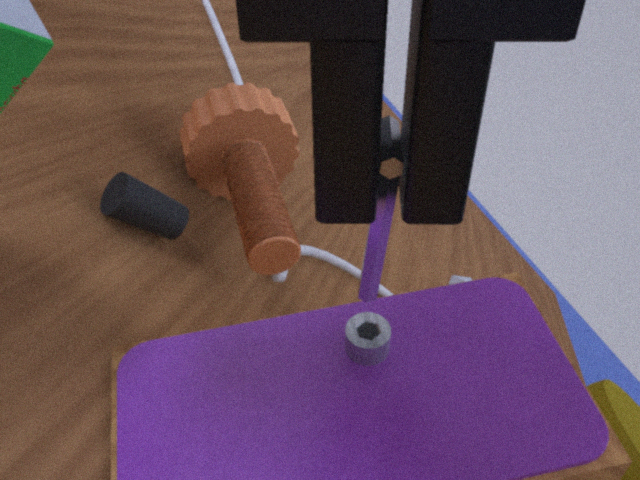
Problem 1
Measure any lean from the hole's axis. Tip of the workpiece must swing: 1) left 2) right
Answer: 2

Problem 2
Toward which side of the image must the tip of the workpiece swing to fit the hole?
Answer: Right

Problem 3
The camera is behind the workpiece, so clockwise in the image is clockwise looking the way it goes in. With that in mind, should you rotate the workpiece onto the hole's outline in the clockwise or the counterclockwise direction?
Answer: Rotate it in the counterclockwise direction.

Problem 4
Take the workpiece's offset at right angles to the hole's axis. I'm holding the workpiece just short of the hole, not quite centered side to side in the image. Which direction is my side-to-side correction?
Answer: Rightward.

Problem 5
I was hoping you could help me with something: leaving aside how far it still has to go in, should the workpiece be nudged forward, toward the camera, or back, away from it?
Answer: forward

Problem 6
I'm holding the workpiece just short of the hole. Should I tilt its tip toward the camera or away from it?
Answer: Away from the camera.
